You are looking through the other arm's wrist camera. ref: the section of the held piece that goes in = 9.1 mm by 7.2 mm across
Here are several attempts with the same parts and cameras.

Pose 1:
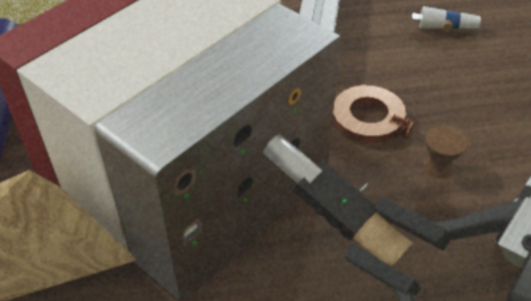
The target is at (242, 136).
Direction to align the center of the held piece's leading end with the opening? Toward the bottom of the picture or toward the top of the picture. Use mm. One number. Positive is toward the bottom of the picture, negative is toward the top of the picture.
3.5
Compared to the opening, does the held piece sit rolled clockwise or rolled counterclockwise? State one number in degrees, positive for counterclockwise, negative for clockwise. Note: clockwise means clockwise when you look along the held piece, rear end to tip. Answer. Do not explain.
0.4
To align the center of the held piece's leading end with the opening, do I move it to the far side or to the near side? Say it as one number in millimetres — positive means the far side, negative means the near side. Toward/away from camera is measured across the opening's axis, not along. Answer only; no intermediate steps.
-5.0
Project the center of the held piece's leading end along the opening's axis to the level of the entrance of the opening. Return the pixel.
(253, 132)
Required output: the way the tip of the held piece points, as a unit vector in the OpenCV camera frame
[-0.73, -0.65, 0.20]

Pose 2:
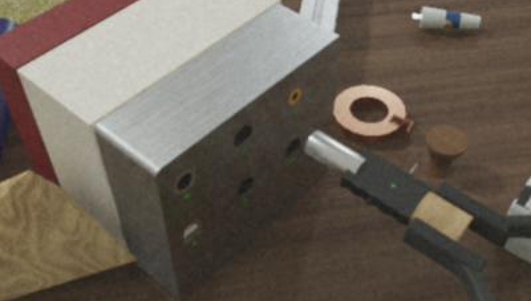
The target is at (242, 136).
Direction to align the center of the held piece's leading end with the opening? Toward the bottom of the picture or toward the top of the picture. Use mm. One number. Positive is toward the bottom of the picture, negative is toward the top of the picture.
11.9
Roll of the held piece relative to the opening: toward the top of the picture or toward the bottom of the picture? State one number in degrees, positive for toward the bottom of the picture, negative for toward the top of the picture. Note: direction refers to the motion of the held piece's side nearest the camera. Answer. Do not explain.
9.3
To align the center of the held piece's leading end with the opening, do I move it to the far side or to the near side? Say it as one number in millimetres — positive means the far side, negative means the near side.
-6.4
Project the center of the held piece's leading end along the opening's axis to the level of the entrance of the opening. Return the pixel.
(267, 113)
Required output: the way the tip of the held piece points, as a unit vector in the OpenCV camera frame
[-0.79, -0.52, 0.34]

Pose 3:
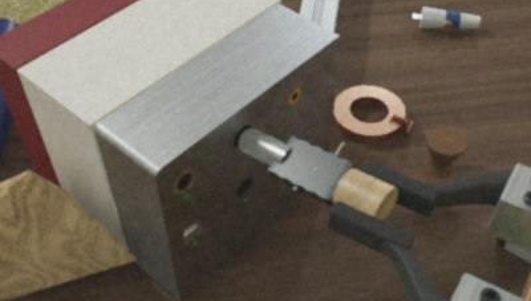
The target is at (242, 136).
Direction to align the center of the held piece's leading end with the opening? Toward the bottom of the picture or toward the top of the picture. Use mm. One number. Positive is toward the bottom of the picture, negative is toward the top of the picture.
-0.1
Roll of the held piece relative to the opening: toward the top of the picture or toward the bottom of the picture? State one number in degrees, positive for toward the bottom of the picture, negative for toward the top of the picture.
22.6
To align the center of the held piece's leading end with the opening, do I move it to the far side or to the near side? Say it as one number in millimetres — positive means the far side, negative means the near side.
0.1
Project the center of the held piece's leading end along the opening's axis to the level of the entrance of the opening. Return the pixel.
(242, 136)
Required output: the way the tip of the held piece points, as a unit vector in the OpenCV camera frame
[-0.72, -0.38, 0.58]
